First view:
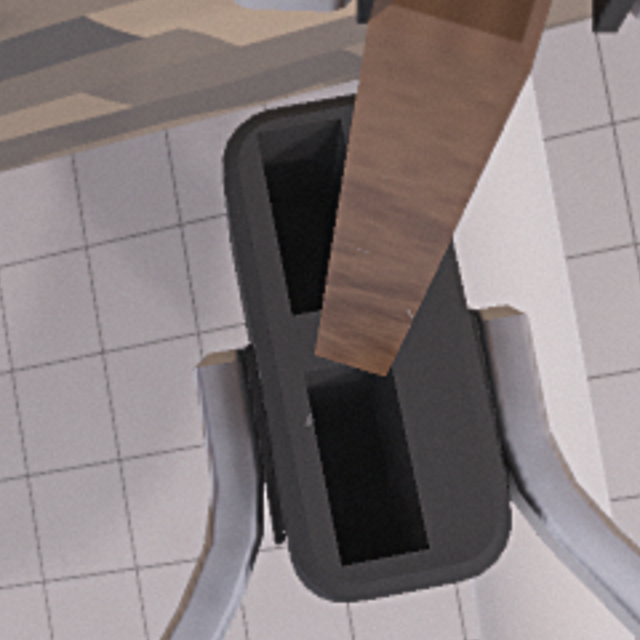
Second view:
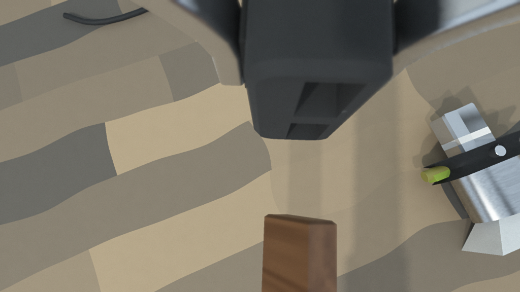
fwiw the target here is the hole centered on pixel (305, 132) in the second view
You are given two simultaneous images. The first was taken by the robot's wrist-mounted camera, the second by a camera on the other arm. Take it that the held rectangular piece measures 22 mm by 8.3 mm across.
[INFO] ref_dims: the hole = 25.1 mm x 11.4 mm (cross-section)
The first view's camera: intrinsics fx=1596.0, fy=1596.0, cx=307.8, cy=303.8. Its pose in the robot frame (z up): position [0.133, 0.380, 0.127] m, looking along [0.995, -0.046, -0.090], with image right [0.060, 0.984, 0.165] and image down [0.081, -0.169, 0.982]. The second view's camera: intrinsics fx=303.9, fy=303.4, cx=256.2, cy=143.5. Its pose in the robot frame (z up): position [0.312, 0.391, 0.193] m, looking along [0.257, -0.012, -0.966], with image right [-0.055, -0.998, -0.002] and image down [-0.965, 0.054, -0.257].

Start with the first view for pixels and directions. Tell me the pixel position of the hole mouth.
[316, 215]
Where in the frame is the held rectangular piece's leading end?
[377, 275]
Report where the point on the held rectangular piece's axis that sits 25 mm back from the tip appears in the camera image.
[394, 222]
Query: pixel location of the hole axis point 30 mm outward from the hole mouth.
[323, 150]
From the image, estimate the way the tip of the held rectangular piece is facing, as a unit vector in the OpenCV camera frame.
[-0.02, 0.19, 0.98]
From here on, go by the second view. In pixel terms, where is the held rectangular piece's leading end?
[297, 217]
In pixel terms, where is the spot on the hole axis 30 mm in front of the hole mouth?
[303, 226]
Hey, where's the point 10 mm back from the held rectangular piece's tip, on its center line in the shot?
[296, 255]
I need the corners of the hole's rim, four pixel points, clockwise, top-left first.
[290, 123], [330, 124], [316, 140], [285, 138]
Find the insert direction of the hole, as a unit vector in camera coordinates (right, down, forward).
[0.04, -0.99, 0.16]
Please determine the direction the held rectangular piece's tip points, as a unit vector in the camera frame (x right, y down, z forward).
[0.04, -0.99, 0.16]
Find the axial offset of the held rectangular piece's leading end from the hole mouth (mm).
26.4
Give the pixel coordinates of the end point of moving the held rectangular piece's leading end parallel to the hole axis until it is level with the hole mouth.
[299, 121]
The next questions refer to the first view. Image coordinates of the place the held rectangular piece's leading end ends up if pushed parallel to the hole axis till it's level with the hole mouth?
[364, 317]
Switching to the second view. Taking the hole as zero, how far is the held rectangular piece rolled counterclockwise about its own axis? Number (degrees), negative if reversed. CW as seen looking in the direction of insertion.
-28
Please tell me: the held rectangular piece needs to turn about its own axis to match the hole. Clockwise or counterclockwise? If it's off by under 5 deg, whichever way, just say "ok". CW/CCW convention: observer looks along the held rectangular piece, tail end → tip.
counterclockwise
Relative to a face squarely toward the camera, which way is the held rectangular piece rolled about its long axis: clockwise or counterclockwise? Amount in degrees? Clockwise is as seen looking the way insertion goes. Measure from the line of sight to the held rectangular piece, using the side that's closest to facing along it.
34 deg clockwise
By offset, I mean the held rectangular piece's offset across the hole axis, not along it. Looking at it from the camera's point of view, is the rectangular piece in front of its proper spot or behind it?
front
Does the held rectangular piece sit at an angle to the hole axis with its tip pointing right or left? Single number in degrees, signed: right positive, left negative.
0
